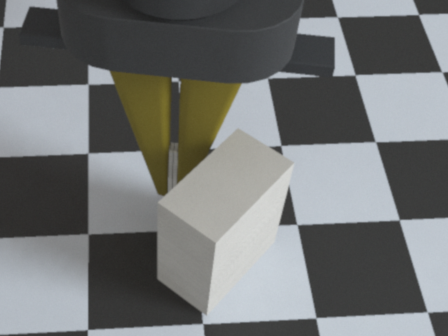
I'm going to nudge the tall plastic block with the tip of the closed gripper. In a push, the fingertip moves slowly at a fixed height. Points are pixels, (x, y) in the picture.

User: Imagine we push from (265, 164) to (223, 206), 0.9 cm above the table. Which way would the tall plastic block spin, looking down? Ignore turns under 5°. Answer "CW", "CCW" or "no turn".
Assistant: CCW
